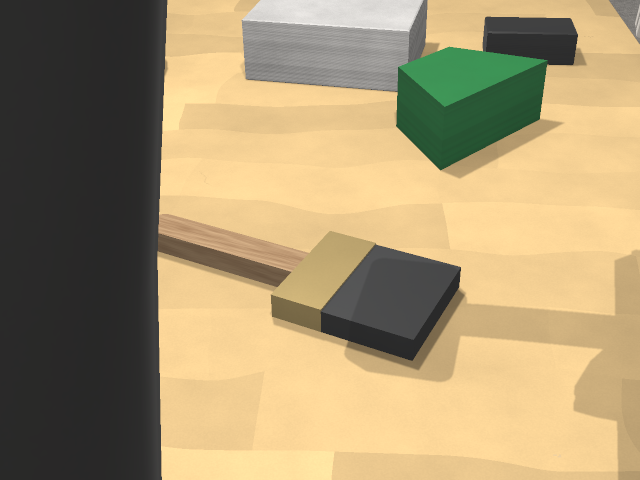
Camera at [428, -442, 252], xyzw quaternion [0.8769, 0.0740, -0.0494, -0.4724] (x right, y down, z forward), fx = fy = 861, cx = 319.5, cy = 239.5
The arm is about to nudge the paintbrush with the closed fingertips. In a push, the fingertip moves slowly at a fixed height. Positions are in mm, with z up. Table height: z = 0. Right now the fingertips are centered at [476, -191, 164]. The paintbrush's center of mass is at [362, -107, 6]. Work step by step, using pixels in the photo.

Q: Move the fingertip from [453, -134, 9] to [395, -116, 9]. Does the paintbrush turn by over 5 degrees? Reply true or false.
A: Center of mass: [317, 276]
Path: [507, 325] to [381, 289]
Looking along the push, its line passes 1 mm right of the center of mass.
That leaves almost no lever to turn it.
Answer: false
